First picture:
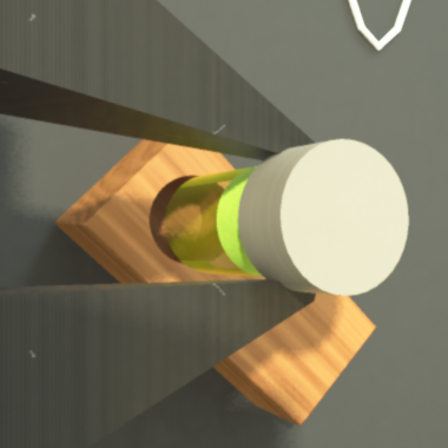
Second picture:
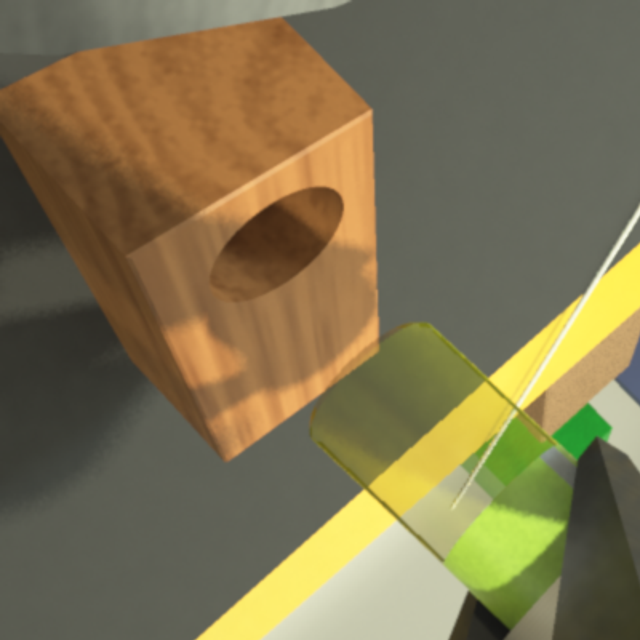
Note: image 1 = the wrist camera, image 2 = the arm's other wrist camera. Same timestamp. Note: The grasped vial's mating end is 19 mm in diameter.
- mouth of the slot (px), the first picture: (194, 220)
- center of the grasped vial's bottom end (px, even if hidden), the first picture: (211, 224)
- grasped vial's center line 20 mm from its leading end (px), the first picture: (262, 221)
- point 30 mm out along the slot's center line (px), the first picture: (256, 222)
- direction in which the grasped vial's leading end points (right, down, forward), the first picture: [-0.65, -0.02, 0.76]
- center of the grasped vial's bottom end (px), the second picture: (367, 376)
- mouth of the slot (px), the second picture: (279, 245)
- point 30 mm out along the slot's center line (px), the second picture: (441, 416)
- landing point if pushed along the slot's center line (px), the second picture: (247, 249)
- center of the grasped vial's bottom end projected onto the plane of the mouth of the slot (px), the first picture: (170, 222)

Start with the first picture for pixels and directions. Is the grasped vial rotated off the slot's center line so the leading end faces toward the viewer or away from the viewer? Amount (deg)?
2 degrees toward

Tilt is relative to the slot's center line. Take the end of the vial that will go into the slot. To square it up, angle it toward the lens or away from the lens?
Away from the lens

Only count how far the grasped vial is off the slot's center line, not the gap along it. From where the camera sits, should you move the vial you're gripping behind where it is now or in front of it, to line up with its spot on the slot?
Behind

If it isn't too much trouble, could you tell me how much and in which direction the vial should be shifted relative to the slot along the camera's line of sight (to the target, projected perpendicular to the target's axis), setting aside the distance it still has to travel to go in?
5.4 mm away from the camera

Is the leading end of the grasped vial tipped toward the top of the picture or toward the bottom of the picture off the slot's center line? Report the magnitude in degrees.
2 degrees down

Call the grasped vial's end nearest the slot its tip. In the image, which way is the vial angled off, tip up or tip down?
Tip down

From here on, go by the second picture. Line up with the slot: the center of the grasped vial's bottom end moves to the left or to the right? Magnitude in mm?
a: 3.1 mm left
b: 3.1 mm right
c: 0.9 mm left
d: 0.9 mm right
b

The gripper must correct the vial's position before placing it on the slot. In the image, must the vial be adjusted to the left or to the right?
To the right
